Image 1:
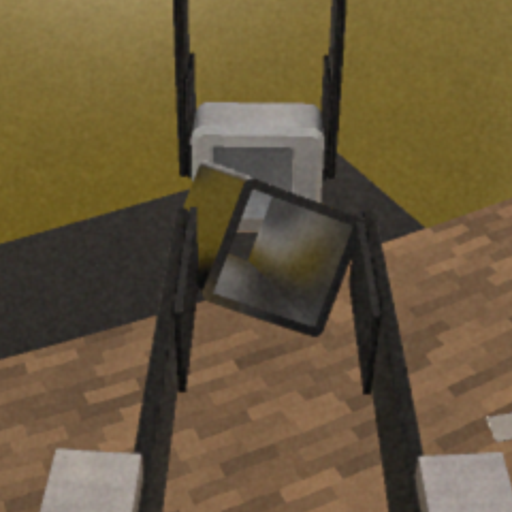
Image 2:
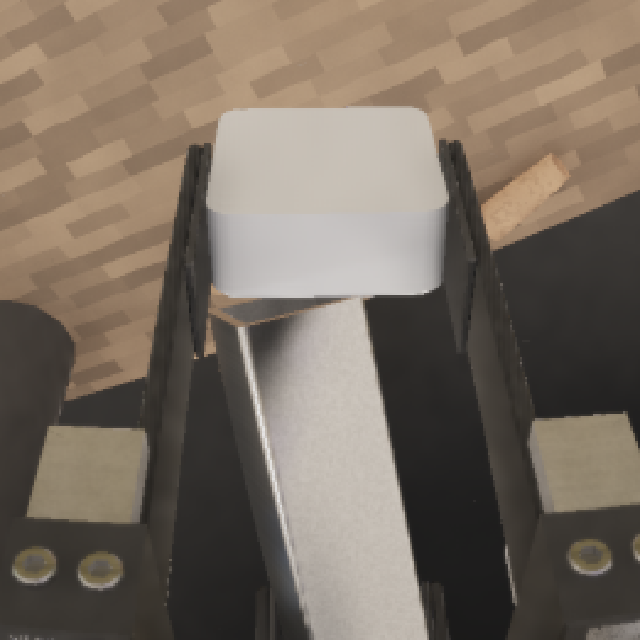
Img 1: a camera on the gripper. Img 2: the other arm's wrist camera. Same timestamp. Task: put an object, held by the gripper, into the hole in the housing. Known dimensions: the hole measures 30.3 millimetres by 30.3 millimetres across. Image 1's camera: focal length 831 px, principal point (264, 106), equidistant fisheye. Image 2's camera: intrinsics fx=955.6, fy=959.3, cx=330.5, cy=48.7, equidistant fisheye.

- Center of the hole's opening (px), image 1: (252, 184)
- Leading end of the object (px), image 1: (227, 214)
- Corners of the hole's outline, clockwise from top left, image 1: (209, 146), (295, 147), (292, 219), (211, 218)
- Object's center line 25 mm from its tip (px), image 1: (237, 222)
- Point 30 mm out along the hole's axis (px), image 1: (250, 230)
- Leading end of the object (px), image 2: (282, 303)
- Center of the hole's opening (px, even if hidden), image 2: (318, 242)
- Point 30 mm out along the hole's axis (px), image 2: (319, 345)
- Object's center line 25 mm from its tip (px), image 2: (303, 404)
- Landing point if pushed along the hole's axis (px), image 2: (280, 238)
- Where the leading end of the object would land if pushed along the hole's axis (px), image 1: (229, 187)
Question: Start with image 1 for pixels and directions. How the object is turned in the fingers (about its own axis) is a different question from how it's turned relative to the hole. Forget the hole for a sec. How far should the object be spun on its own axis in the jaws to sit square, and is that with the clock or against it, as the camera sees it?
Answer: 20.1 degrees against the clock
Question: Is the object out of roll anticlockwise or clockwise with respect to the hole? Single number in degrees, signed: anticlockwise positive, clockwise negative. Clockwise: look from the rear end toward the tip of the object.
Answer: -22.5
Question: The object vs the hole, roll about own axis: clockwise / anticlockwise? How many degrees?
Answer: 22.5° clockwise
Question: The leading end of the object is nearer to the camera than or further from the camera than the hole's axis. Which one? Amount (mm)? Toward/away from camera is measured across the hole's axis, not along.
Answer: 1.9 mm further
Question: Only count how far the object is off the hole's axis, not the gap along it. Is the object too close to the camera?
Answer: No.
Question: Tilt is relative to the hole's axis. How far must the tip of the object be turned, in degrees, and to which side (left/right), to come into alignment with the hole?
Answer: 8.8 degrees, right
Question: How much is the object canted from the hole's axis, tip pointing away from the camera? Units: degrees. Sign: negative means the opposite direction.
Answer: 27.4
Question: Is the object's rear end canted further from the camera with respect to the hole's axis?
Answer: No
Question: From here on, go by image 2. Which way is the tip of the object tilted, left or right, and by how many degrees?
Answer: Left, 9.7 degrees
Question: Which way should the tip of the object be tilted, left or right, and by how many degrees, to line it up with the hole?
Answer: Right, 9.7 degrees
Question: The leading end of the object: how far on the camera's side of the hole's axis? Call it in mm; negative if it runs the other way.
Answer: -1.6
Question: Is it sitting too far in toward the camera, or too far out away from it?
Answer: Too far out away from it
